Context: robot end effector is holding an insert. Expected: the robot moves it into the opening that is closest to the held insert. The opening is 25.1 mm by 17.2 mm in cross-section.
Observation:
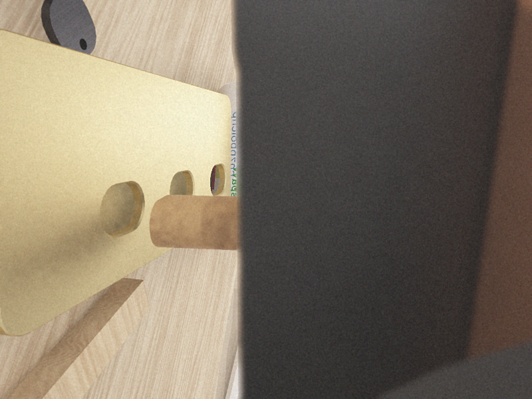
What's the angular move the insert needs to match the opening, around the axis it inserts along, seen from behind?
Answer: 4 degrees clockwise
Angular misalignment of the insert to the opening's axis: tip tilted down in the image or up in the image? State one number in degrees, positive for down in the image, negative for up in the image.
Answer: +2
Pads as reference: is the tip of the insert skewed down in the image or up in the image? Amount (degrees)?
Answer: 1° down
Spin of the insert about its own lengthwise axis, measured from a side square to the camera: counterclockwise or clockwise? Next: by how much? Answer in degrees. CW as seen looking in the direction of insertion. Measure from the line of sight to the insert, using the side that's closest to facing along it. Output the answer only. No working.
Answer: 16° counterclockwise
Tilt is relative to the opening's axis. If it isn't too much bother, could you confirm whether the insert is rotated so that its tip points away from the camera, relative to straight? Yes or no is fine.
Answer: No
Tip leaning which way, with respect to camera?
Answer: Toward the camera.
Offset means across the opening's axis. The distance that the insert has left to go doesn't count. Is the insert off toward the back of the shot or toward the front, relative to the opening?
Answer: Toward the back
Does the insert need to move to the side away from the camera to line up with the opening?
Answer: No
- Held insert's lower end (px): (163, 220)
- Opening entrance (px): (124, 208)
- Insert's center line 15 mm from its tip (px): (204, 221)
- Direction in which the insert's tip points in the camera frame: [-0.99, -0.02, 0.13]
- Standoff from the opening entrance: 11.1 mm
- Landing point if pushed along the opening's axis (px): (136, 218)
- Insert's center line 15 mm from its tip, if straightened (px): (202, 222)
